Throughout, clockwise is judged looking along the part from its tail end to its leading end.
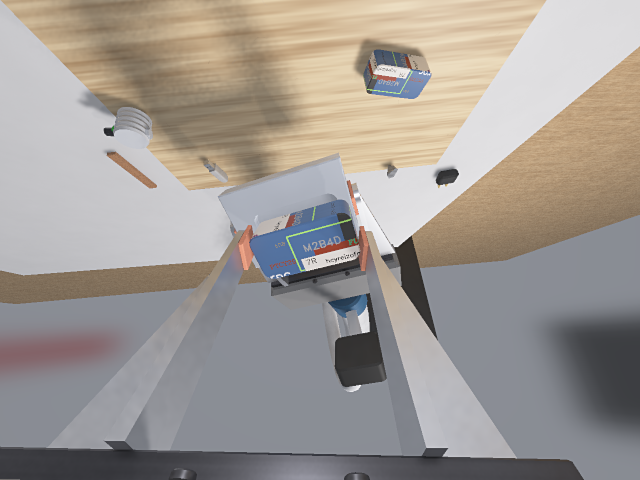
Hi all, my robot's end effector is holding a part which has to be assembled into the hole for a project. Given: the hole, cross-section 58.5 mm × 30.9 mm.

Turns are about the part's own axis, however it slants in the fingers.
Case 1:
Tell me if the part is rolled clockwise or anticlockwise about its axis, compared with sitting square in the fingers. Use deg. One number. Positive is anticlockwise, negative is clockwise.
18

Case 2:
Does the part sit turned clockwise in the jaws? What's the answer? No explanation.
No
